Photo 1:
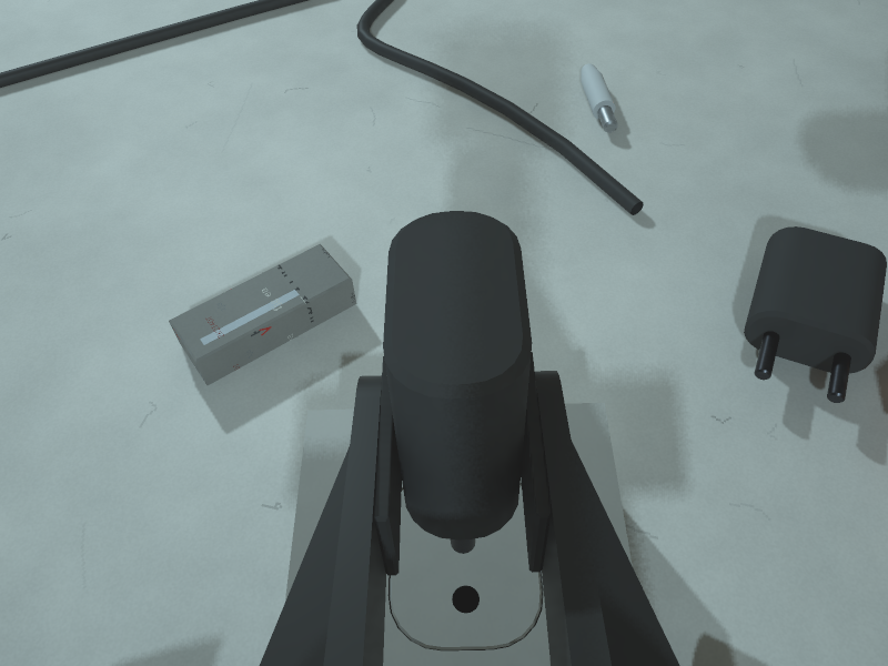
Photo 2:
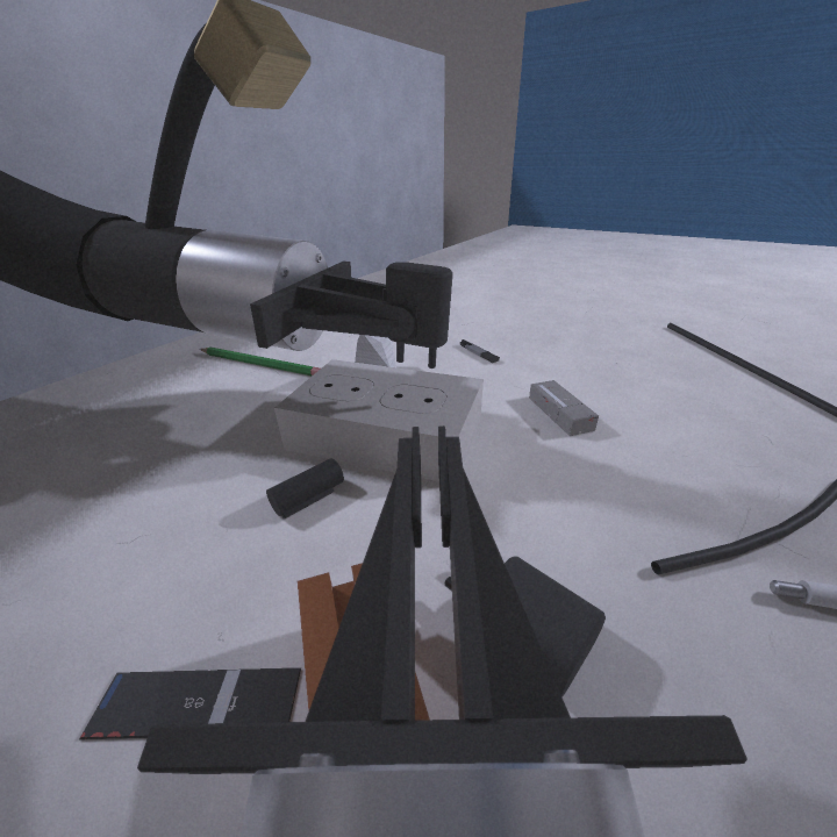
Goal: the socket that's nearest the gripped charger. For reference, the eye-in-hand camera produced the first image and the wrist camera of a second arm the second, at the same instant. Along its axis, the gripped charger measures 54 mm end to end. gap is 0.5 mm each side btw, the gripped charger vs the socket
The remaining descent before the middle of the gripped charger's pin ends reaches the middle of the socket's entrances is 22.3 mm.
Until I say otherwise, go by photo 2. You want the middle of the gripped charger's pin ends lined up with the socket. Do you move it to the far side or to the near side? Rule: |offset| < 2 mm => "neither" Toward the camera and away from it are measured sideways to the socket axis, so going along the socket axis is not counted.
neither
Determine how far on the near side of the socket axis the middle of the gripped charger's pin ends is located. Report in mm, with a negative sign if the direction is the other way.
0
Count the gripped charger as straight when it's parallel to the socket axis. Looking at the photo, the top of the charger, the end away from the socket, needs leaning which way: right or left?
left
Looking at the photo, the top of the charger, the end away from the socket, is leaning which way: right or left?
right
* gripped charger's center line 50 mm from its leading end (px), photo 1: (456, 307)
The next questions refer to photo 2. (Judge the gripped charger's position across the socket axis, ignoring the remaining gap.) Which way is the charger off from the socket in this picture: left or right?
right
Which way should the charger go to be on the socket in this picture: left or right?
left
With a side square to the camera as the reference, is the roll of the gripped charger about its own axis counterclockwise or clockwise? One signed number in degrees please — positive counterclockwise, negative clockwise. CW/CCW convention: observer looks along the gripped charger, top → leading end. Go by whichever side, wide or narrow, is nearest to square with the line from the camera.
-17.9
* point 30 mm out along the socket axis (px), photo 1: (463, 486)
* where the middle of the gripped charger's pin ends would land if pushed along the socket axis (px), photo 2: (416, 398)
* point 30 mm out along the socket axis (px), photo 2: (411, 351)
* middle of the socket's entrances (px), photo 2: (413, 398)
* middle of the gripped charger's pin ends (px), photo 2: (415, 364)
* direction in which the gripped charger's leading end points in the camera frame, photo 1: [0.03, 0.66, 0.75]
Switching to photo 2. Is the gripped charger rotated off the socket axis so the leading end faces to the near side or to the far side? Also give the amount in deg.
far side, 1.1°
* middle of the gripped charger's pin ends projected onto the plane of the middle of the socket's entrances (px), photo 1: (462, 543)
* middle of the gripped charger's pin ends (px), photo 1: (461, 494)
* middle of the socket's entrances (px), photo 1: (464, 552)
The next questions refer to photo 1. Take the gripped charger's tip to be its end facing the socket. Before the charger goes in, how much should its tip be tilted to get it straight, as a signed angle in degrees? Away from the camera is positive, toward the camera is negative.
+3.5°
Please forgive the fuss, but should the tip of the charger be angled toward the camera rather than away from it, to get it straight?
No
